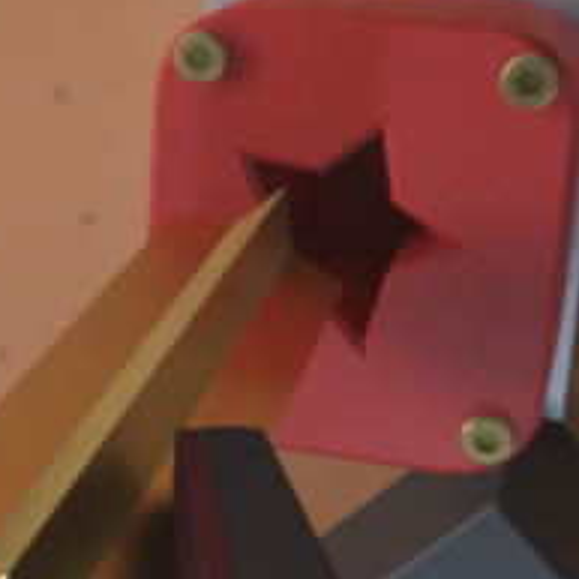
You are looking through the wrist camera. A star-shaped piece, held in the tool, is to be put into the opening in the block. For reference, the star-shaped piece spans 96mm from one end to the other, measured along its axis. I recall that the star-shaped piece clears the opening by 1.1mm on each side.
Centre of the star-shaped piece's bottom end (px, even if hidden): [249, 272]
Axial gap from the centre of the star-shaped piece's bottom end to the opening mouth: 7.7 mm
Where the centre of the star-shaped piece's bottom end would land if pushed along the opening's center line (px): [264, 254]

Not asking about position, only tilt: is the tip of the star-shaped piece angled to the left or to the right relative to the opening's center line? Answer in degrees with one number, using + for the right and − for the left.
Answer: -2

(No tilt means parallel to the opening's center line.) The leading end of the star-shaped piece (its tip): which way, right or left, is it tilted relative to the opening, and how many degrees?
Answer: Left, 2°
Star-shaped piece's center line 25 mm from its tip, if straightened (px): [190, 337]

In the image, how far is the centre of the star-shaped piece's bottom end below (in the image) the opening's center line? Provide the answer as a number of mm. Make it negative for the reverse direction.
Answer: 2.9

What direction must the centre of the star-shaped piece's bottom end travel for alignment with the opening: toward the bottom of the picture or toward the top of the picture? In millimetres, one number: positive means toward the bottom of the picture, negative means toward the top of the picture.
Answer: -2.9
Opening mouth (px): [336, 235]
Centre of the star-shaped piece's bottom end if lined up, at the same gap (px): [323, 252]

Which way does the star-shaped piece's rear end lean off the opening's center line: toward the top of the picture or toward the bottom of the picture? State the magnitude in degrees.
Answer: Down, 1°
